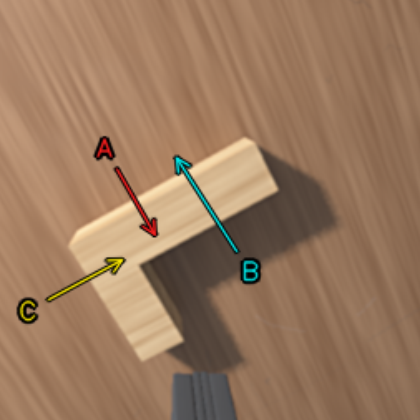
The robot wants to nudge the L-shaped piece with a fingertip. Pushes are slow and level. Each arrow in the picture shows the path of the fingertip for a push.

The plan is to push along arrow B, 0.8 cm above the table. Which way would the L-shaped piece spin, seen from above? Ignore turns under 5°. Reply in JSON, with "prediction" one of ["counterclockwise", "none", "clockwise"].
{"prediction": "counterclockwise"}
